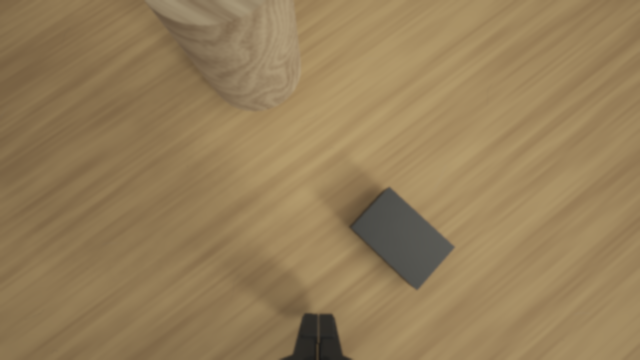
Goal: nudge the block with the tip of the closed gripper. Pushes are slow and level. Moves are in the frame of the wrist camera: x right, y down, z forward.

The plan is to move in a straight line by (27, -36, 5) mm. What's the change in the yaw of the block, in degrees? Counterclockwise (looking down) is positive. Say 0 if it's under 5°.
-24

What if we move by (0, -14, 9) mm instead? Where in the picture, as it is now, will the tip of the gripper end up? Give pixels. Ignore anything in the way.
(318, 287)
